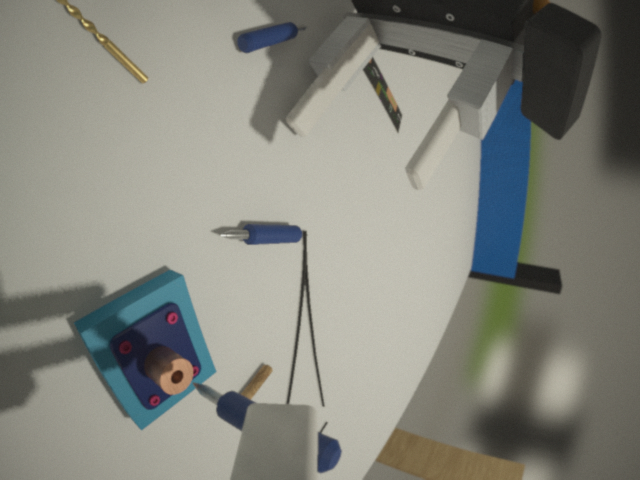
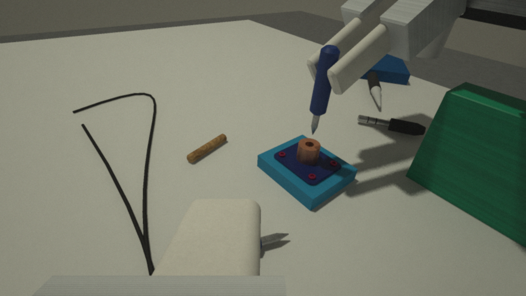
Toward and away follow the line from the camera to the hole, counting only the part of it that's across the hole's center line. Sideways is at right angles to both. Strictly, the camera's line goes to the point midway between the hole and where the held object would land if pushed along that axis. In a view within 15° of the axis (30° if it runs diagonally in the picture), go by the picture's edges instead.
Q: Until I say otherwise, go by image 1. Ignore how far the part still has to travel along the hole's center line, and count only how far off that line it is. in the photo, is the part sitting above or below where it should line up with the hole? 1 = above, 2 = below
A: 1
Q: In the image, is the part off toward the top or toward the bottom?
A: Top
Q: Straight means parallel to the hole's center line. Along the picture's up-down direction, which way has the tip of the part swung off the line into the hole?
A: Downward
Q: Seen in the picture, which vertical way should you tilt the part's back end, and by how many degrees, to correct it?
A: Down, 2°
